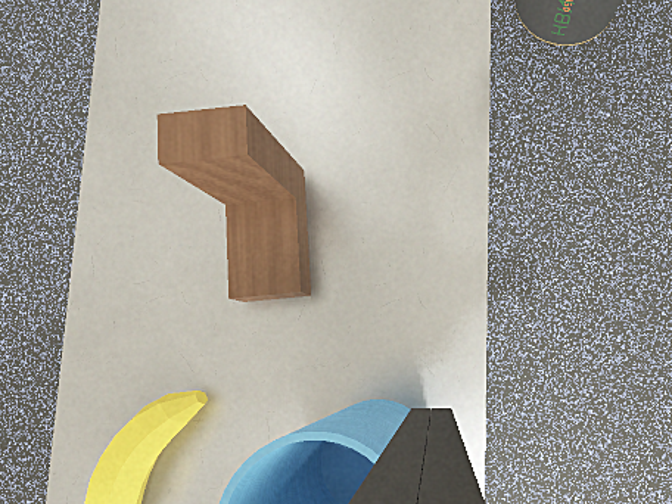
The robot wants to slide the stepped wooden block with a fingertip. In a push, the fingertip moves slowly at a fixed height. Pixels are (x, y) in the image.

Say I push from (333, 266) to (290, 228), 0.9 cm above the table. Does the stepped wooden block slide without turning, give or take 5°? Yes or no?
No
